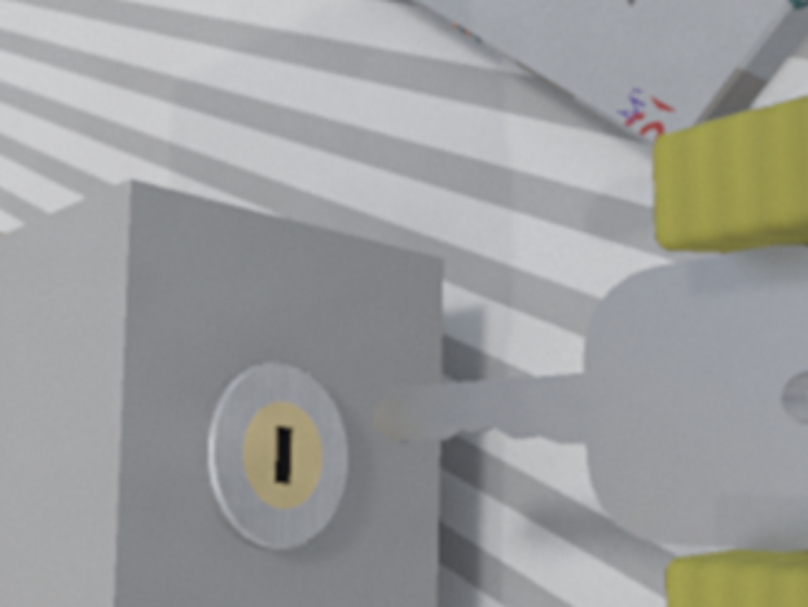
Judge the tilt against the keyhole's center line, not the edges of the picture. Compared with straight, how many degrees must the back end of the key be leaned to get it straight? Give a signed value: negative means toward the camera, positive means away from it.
+5°

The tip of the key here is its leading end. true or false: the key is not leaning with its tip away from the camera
false

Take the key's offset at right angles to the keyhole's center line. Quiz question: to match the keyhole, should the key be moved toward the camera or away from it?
Toward it

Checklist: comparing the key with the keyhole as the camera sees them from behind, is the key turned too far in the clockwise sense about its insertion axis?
No

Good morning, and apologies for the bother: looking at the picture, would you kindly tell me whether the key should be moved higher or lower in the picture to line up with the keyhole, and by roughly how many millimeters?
Lower, by 3 mm

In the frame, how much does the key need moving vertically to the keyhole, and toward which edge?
3 mm, toward the bottom edge

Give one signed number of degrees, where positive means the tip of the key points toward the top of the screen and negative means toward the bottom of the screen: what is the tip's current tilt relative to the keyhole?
2

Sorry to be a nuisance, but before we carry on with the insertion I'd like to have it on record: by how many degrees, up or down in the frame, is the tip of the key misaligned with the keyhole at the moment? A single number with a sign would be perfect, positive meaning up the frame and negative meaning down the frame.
+2°
